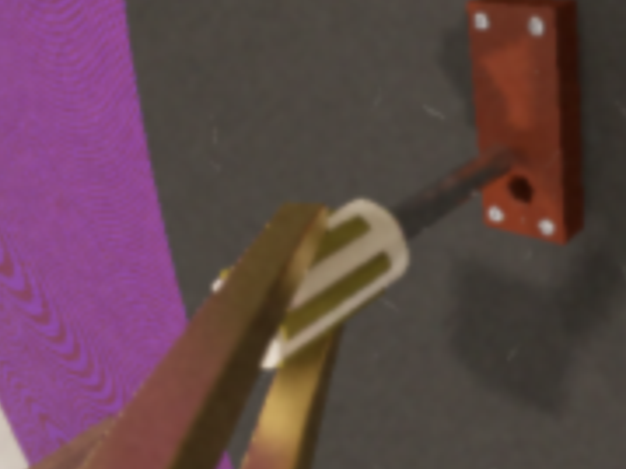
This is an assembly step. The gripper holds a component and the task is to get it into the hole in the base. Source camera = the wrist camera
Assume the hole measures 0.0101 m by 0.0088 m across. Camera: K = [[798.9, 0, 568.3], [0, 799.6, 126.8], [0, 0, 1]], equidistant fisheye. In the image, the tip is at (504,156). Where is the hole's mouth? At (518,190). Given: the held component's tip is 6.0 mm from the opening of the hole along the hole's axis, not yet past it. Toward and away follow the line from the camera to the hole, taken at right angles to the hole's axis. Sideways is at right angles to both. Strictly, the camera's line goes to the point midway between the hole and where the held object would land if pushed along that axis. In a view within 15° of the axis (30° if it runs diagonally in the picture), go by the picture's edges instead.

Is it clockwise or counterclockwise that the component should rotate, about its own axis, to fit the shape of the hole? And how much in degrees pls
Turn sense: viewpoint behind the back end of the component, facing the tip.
Hard to tell from this view: somewhere between 28° clockwise and 8° counterclockwise. I'd look again from closer, or from another side.

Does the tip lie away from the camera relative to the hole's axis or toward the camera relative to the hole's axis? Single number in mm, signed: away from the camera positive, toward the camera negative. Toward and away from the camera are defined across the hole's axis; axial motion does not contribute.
-8

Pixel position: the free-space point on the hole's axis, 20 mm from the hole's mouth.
(481,217)

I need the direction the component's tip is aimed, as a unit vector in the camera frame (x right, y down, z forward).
[0.49, -0.33, 0.81]

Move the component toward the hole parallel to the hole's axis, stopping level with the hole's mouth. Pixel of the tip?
(515,149)

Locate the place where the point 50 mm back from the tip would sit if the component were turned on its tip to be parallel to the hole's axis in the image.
(394,227)

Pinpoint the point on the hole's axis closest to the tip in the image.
(508,198)
